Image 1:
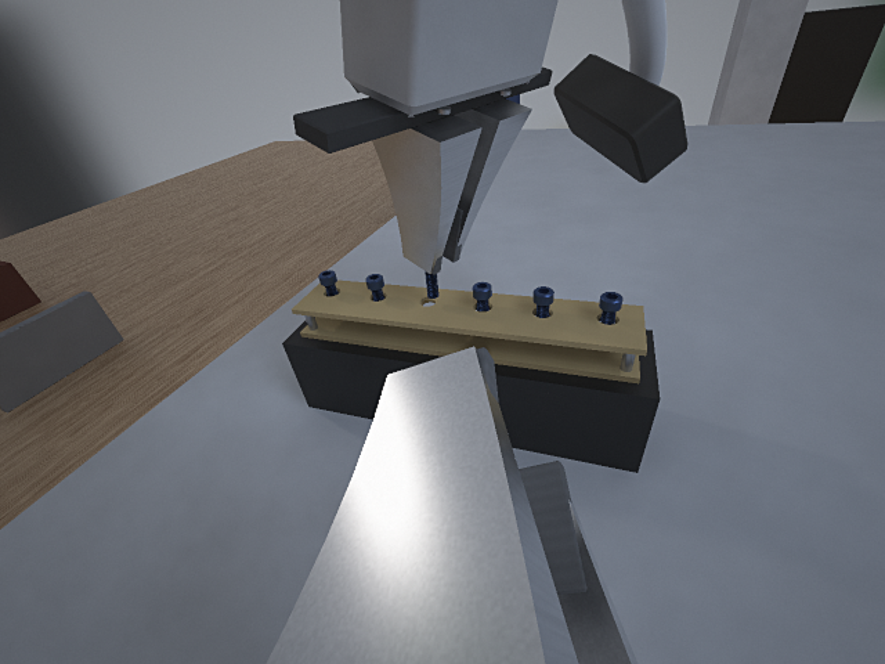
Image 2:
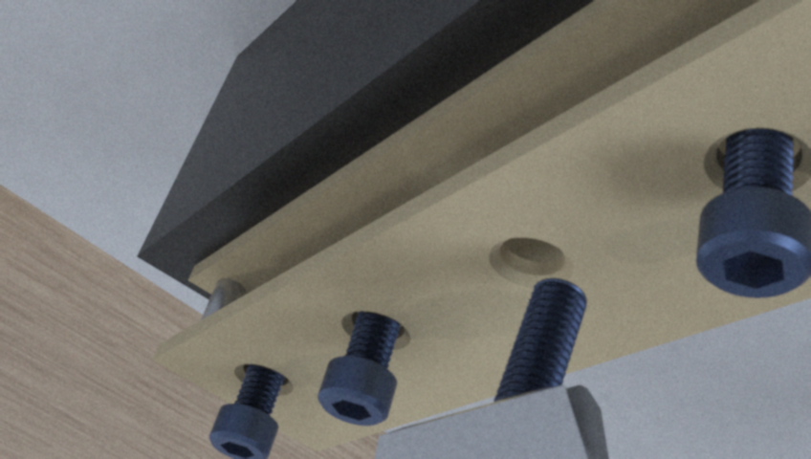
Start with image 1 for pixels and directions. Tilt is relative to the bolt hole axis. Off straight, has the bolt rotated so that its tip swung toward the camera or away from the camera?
Toward the camera
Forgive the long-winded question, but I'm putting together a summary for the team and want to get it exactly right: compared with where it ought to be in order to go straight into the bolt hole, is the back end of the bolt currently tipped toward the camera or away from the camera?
Away
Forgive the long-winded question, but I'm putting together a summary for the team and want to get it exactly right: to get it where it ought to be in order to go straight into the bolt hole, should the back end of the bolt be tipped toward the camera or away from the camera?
Toward
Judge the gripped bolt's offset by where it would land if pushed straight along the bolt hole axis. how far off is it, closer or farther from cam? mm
closer, 3 mm
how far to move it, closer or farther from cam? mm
farther, 3 mm
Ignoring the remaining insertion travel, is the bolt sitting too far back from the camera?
No.
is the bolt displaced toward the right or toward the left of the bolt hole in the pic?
toward the right
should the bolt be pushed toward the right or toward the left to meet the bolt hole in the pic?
toward the left
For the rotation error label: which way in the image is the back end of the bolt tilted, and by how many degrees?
Right, 1.7°
